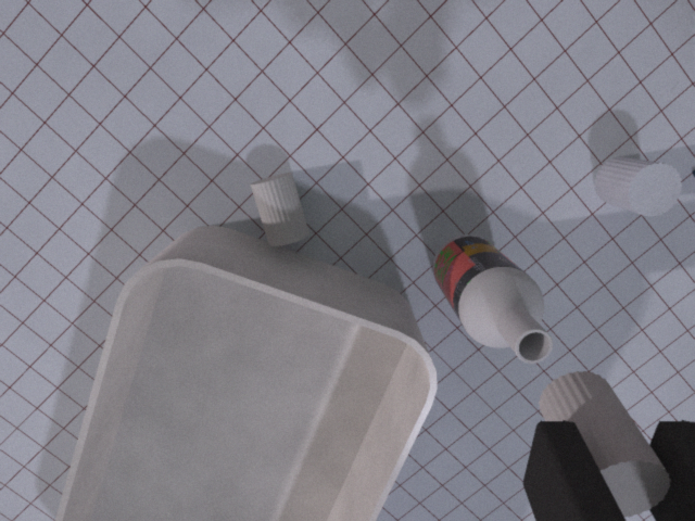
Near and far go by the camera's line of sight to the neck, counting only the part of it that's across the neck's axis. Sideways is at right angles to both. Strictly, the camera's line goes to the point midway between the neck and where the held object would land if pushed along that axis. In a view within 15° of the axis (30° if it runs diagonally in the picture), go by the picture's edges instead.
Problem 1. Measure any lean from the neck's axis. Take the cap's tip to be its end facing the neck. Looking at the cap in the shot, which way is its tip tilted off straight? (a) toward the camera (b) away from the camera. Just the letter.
a
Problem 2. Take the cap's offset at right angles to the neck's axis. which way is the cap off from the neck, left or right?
left
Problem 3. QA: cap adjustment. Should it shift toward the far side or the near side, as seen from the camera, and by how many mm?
Near side, 1 mm
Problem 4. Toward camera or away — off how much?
1 mm away from the camera.
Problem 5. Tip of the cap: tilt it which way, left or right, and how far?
9° to the left
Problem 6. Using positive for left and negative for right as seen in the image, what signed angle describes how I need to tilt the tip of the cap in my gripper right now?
9°
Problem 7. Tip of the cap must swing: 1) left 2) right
1
